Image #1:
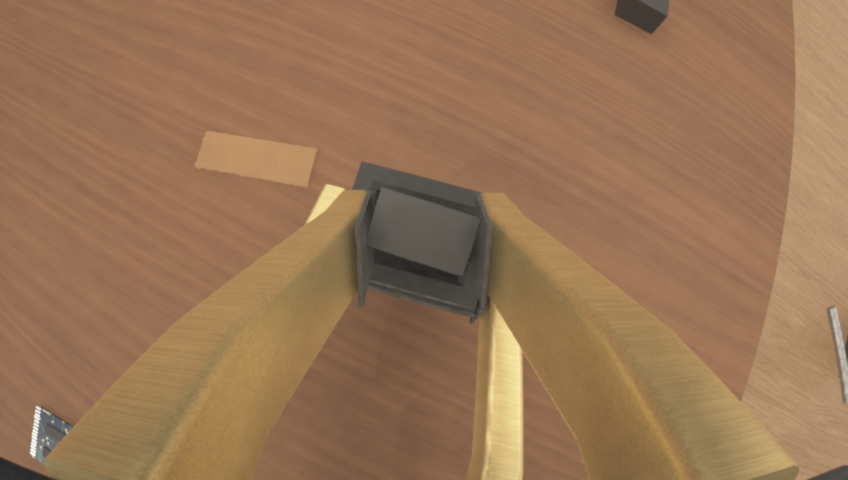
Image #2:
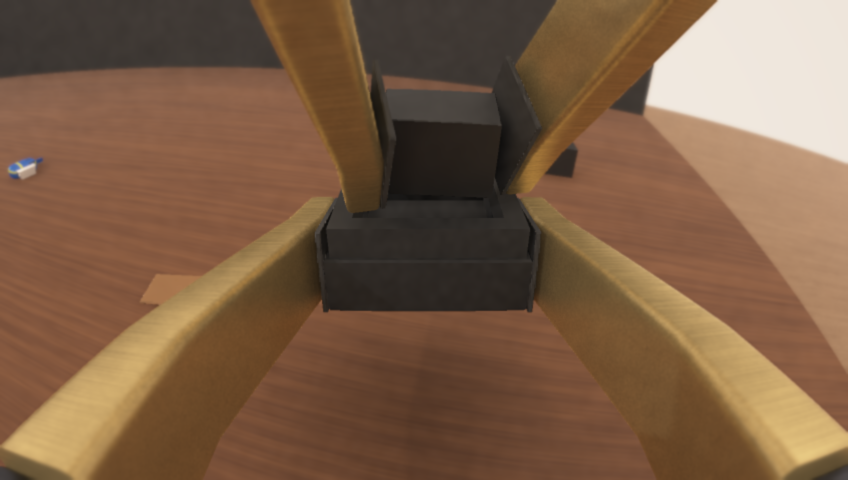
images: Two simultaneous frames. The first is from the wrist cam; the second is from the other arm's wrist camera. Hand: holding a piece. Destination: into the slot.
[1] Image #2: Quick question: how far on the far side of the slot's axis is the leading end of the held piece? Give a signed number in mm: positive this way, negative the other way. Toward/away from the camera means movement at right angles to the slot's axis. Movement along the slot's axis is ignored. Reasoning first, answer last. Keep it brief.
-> Image #2: leading end at (437, 176), slot at (427, 194)
Image #1: leading end at (424, 231), slot at (416, 232)
Let g be the gap along the axis, d the offset away from image #2's camera, and s the offset to the right in image #2
s ≈ 2.6 mm
In image #2 it looks 4.7 mm out along the axis: 0.9 g + 0.43 d = 4.7
In image #1 it looks 0.4 mm out along the axis: 0.22 g + 0.94 d - 0.27 s = 0.4
Solving: g = 5.2 mm, d = -0.1 mm
Final answer: -0.1
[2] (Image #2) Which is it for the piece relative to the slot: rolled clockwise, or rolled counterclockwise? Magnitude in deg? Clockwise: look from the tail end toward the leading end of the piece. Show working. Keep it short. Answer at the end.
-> Across its leading end, its midline runs from (385, 175) to (489, 179)
Matched to the slot, that would run from (385, 176) to (489, 178)
So it's rolled about 2° clockwise
Final answer: clockwise, 2°
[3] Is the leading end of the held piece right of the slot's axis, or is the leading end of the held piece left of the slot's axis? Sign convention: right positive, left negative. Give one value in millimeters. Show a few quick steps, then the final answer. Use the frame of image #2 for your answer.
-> Leading end at (437, 176), slot at (427, 194)
Gap along the axis ≈ 5.3 mm
Pushed straight in, it lands at (437, 195)
Its miss has a component of 9.6 px right
Scale that way ≈ 3.75 px/mm
Offset = 9.6 / 3.75 = 2.6 mm
Final answer: 2.6
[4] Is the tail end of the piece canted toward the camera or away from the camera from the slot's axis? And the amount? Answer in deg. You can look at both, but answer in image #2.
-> toward, 13°
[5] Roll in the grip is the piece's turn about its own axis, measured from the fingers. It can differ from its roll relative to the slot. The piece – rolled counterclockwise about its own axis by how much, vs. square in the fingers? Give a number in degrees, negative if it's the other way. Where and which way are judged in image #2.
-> -17
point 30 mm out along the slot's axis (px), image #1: (416, 206)
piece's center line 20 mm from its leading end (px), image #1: (422, 231)
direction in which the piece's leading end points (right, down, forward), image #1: [0.03, -0.02, 1.00]
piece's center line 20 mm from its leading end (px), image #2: (440, 109)
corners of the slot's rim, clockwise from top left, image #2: (369, 178), (484, 178), (495, 214), (360, 214)
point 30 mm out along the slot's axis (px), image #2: (428, 84)
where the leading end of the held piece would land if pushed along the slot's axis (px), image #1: (424, 234)
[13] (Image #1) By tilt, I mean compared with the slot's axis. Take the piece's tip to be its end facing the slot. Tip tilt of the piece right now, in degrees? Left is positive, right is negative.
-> -3°
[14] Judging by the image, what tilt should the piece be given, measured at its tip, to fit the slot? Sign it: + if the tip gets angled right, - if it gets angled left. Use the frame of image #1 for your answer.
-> -3°
